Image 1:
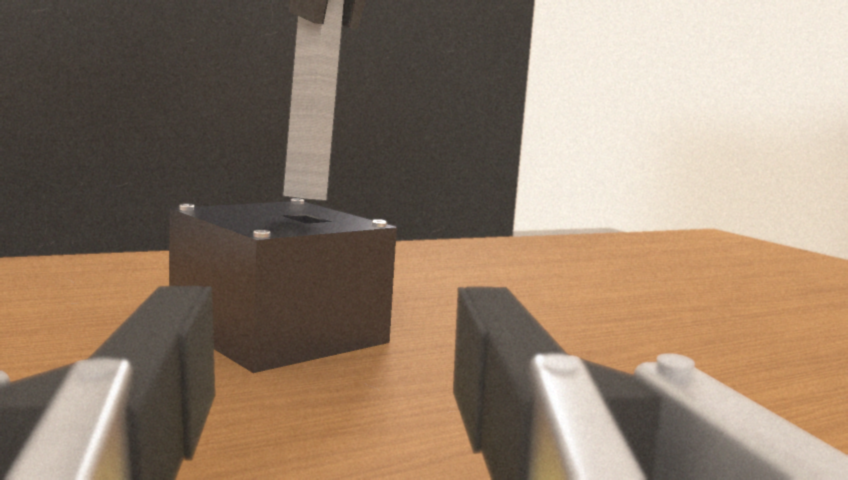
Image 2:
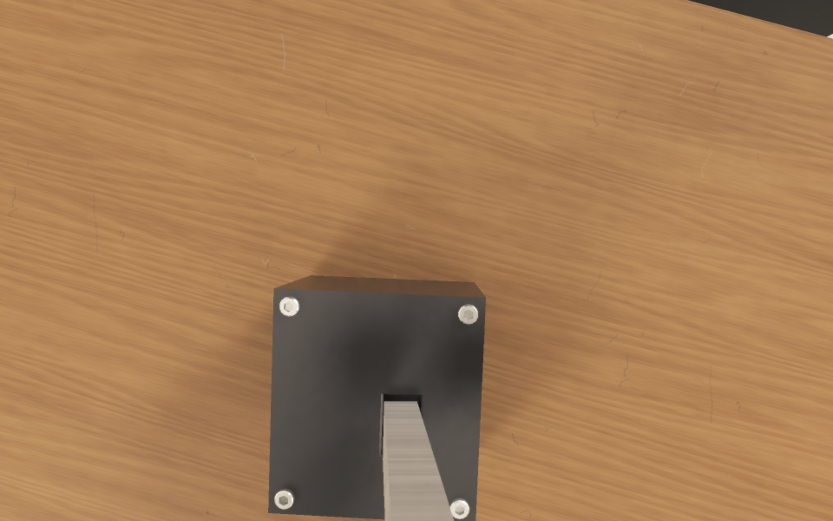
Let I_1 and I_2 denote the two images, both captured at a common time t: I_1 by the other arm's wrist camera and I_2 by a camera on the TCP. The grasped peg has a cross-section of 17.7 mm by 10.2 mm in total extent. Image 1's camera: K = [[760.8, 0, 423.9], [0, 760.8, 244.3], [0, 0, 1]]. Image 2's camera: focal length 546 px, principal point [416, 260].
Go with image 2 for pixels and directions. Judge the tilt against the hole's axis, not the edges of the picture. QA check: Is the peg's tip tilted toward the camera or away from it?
The tip is tilted 5° away from the camera.

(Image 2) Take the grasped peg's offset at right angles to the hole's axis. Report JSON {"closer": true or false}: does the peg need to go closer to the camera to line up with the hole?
{"closer": false}

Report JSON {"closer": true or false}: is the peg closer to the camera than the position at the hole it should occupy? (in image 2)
{"closer": true}

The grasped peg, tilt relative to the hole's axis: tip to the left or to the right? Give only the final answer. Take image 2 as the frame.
Left

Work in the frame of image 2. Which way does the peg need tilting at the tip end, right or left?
Right
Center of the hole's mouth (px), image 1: [305, 218]
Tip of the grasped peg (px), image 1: [304, 197]
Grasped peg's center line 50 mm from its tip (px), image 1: [314, 82]
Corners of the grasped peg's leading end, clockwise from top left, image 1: [283, 195], [302, 196], [326, 200], [306, 198]
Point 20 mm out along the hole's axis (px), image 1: [307, 173]
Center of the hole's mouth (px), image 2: [401, 426]
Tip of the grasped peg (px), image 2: [400, 430]
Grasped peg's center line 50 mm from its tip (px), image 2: [410, 498]
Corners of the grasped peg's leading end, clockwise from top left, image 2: [384, 401], [417, 401], [415, 459], [382, 459]
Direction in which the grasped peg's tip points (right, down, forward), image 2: [-0.07, 0.02, 1.00]
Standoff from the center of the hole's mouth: 9 mm
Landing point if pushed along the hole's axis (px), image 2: [401, 420]
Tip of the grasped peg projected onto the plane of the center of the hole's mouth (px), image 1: [303, 217]

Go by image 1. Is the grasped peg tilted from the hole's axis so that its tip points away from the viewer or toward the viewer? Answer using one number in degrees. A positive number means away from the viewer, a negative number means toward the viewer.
-7

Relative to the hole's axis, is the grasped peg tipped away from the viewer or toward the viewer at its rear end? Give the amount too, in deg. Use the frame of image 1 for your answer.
Away, 7°
